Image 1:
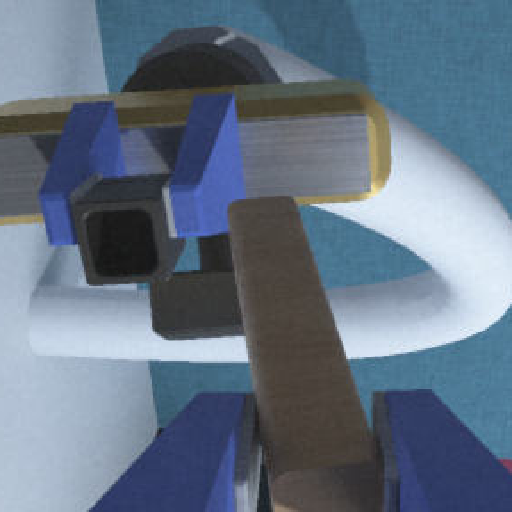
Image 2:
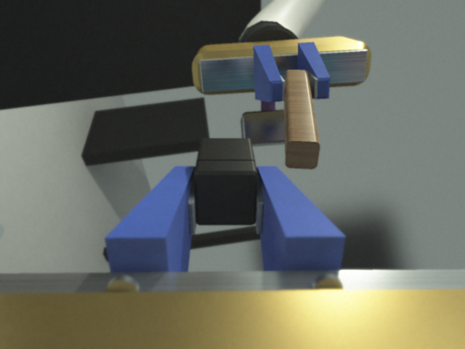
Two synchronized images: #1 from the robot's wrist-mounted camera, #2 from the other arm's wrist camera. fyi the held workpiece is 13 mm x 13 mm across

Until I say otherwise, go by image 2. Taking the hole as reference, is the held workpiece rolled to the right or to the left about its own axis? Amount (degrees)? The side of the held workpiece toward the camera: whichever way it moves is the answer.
1° left
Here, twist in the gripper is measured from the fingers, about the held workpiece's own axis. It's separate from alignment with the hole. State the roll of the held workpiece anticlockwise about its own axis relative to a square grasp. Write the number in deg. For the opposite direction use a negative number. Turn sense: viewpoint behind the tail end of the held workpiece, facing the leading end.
2
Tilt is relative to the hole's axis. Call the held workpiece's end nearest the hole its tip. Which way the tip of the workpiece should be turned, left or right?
It should be turned to the right.
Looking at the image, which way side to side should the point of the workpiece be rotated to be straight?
Right
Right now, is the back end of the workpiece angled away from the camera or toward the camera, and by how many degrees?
Toward the camera, 9 degrees
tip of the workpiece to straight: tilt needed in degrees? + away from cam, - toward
-9°
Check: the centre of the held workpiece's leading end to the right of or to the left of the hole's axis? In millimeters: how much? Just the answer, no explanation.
28 mm right
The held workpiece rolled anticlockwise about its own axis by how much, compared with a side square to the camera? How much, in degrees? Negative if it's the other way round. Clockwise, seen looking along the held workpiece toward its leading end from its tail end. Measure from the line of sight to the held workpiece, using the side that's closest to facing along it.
10
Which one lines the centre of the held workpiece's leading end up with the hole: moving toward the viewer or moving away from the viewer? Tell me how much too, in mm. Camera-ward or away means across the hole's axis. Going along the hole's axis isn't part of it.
13 mm toward
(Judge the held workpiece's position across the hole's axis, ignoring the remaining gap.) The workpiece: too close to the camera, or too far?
Too far
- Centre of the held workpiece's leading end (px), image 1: x=264, y=230
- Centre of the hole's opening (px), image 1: x=121, y=243
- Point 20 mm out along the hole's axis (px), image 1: x=100, y=270
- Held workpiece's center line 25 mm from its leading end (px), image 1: x=279, y=293
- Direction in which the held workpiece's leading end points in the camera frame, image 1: [-0.18, -0.59, 0.78]
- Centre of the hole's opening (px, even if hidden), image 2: x=225, y=161
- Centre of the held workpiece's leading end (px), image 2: x=302, y=155
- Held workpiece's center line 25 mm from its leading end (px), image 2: x=299, y=125
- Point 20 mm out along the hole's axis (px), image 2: x=225, y=142
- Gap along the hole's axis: 17 mm
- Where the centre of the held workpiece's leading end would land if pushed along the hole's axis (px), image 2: x=311, y=173
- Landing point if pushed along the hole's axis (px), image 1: x=268, y=210
